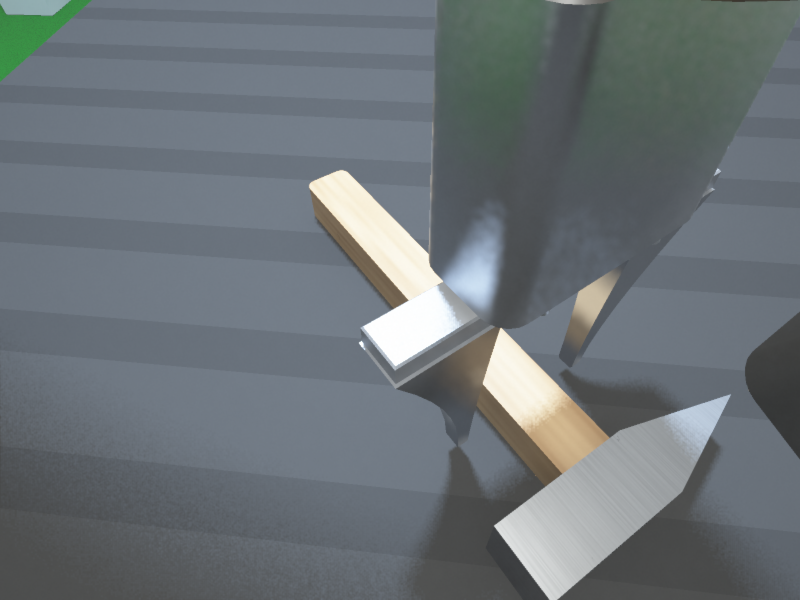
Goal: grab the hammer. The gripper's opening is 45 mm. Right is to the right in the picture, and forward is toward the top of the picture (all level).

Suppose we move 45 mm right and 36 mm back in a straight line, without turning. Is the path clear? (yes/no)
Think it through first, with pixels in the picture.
Path of the gripper's tip: (515, 397) to (692, 508)
Height above the table: 7 mm to 7 mm
After 28 mm, a finger hits the hammer at (542, 492).
Answer: no
